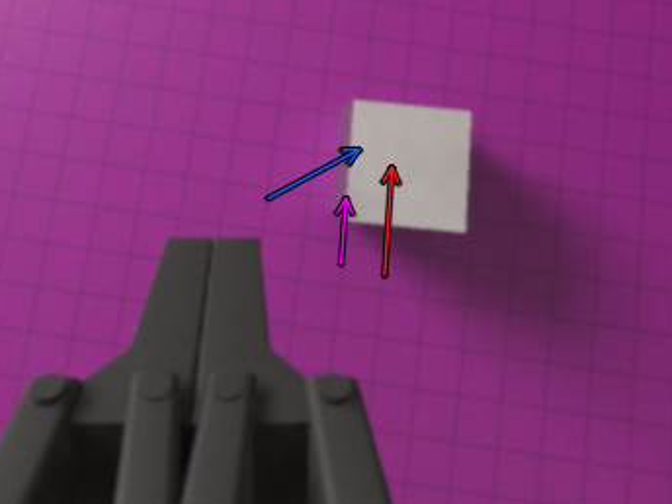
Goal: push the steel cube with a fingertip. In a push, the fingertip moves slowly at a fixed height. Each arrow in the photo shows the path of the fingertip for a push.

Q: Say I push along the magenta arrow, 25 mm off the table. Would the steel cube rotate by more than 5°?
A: Yes.
